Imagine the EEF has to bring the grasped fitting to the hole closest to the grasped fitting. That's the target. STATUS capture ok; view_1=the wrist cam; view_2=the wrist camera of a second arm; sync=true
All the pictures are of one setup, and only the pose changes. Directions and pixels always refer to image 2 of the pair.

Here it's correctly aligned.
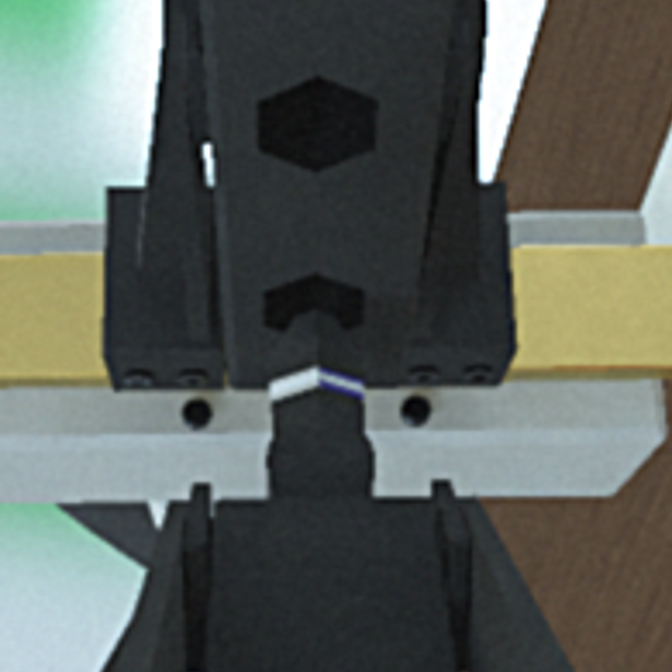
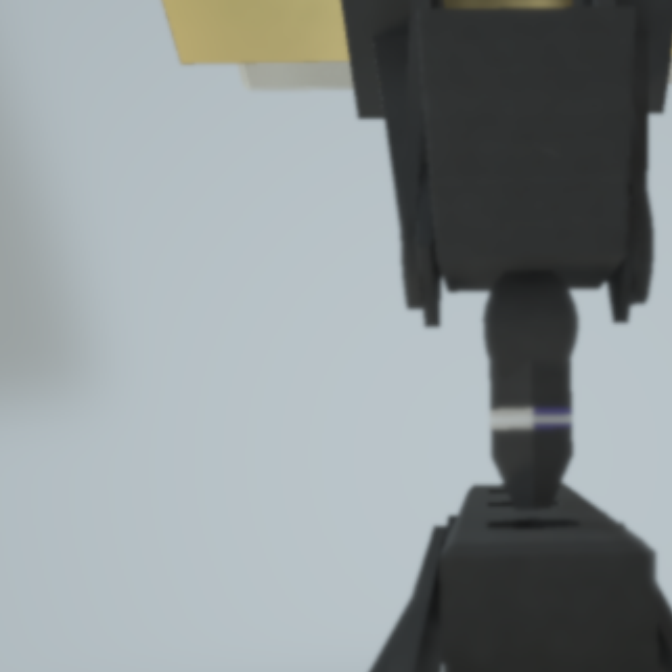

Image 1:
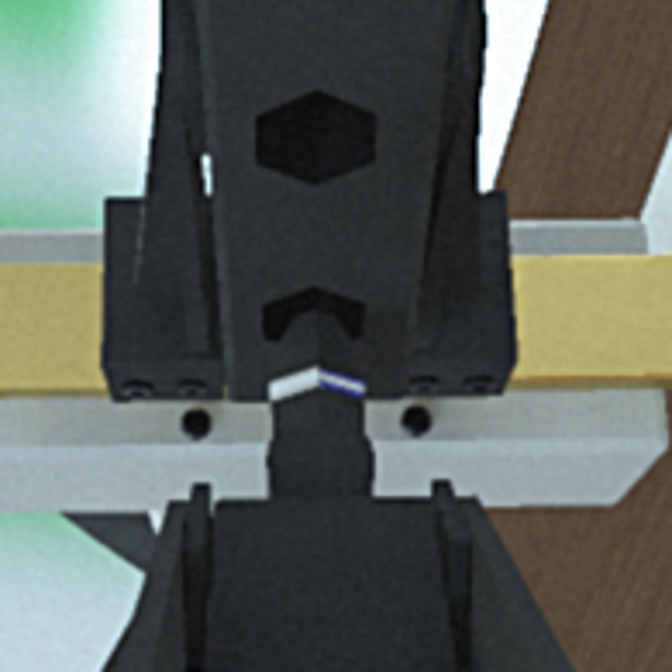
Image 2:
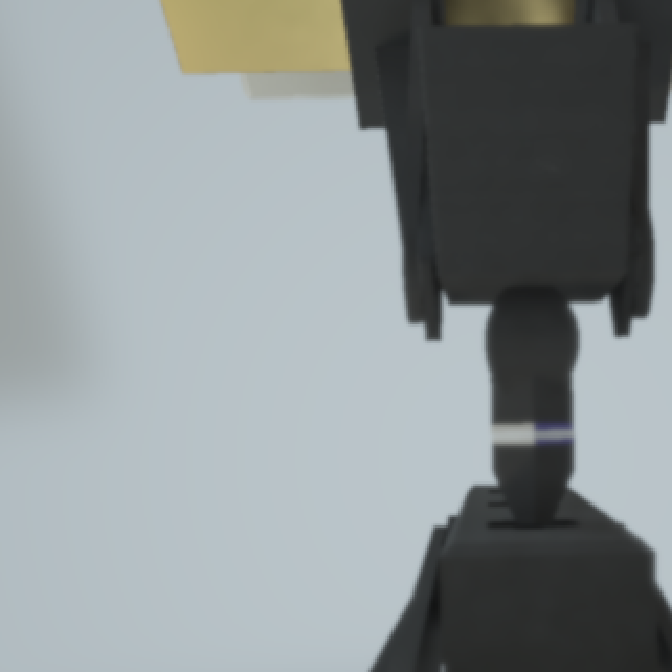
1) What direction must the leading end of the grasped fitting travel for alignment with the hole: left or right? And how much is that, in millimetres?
0 mm
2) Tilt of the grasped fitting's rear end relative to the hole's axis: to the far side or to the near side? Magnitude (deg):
0°
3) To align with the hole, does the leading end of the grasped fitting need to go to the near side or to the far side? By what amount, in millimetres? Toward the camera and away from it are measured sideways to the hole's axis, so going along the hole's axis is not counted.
0 mm
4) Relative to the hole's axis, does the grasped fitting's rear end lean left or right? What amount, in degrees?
0°
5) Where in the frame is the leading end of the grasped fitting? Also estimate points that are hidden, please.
(533,522)

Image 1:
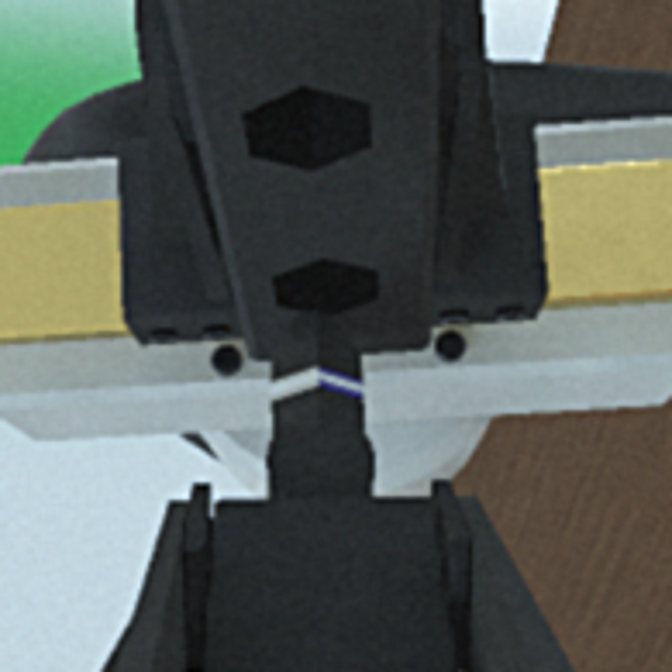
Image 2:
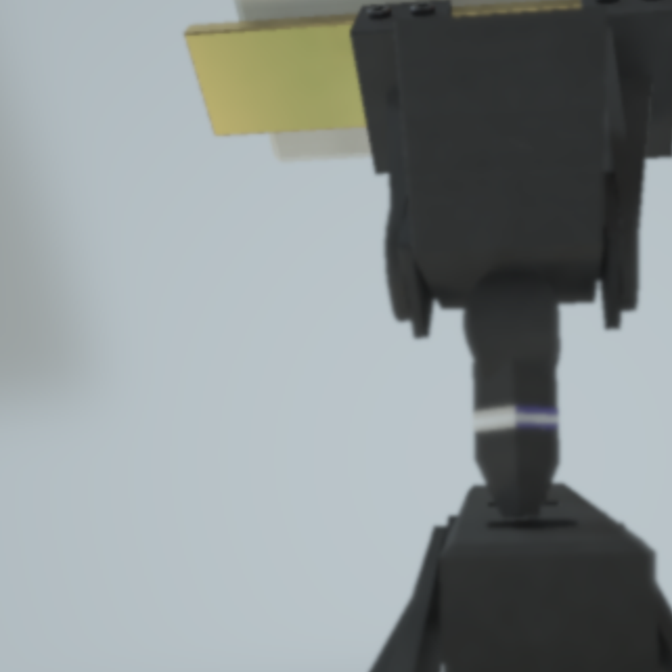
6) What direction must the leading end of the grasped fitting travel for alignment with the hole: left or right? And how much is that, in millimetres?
Right, 2 mm
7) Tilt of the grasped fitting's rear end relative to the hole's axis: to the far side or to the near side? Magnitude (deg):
Far side, 8°
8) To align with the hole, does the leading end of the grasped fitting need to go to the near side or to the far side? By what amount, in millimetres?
Far side, 5 mm
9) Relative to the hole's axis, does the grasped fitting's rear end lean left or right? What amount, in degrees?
Left, 1°
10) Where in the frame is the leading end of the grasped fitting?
(520,516)

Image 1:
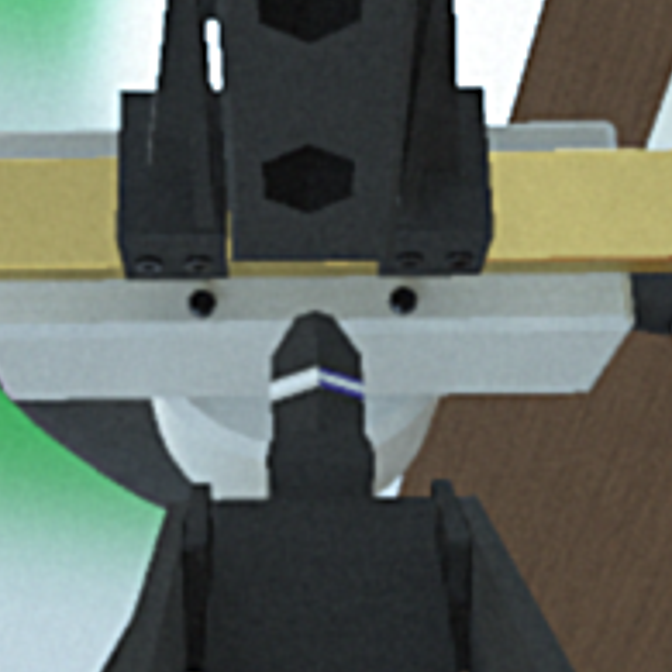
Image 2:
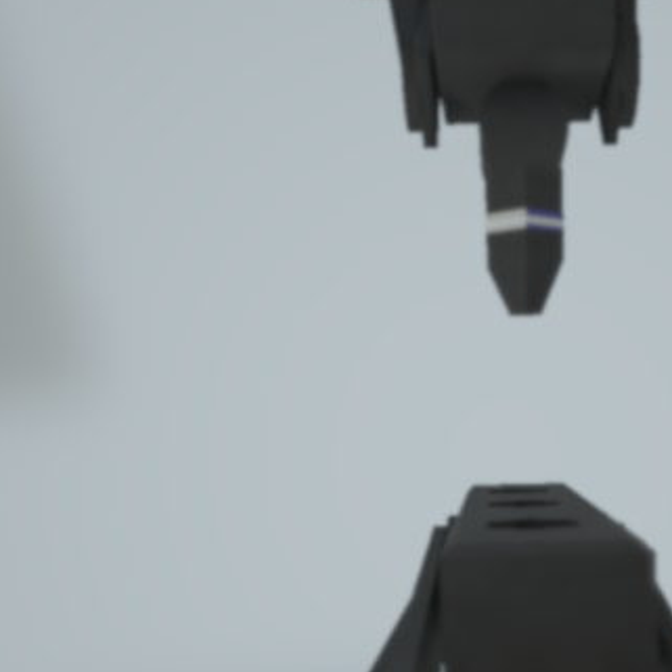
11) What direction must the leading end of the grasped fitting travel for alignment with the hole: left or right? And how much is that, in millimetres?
0 mm
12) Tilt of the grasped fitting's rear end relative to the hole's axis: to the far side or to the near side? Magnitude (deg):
0°
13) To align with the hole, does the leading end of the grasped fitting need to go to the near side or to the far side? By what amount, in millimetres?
Near side, 7 mm
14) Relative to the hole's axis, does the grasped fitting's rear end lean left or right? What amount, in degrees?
0°
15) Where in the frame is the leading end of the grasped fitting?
(525,313)
